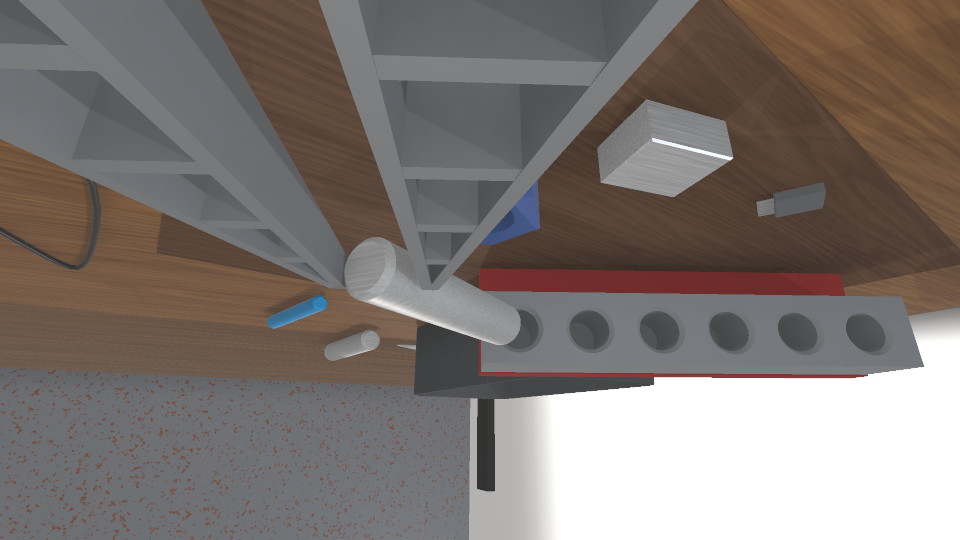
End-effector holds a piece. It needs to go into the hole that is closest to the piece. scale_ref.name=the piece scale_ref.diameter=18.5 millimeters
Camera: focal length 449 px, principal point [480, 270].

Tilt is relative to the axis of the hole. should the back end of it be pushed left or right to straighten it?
right
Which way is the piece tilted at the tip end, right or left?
Right
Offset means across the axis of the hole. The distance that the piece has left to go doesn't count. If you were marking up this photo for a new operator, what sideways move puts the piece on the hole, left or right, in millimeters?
Right, 8 mm
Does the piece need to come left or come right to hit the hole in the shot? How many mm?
Right, 8 mm
